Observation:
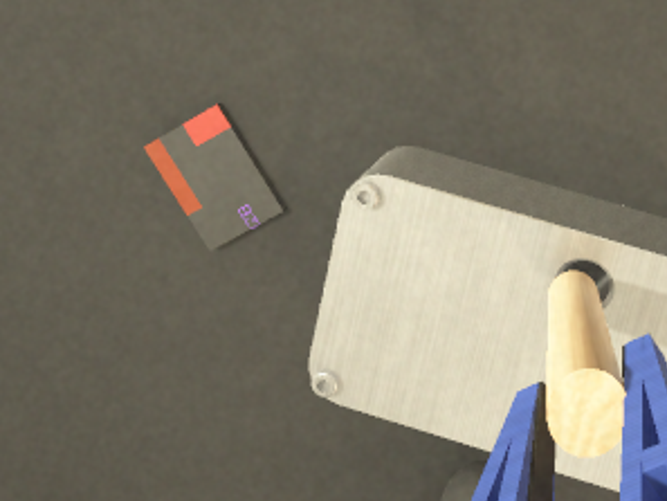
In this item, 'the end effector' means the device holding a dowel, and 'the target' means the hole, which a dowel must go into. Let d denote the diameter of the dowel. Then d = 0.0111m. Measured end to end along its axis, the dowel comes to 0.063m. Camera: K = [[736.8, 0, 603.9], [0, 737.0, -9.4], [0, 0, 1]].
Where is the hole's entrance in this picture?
[584, 286]
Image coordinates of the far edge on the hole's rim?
[578, 309]
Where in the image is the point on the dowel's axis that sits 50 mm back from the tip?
[583, 377]
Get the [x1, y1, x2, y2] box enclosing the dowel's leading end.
[547, 270, 598, 323]
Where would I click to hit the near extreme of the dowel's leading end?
[578, 271]
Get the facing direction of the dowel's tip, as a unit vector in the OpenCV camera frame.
[-0.07, 0.16, 0.98]
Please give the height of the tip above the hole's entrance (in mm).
4 mm
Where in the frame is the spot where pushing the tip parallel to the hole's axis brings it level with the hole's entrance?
[575, 286]
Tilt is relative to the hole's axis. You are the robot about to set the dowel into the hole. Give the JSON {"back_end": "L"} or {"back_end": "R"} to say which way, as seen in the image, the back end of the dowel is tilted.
{"back_end": "R"}
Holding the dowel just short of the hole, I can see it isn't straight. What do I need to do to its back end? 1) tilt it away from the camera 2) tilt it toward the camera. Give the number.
1
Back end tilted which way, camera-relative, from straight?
Toward the camera.
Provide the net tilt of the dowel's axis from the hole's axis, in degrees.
20 deg
